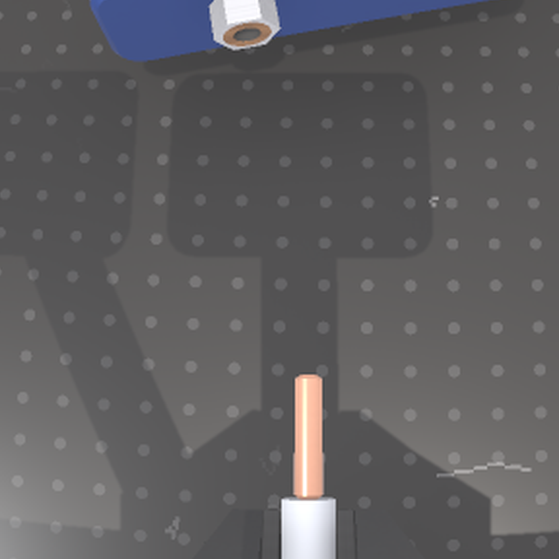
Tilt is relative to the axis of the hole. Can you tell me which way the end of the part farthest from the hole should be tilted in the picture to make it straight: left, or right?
Right
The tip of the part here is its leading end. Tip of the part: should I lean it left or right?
Left.
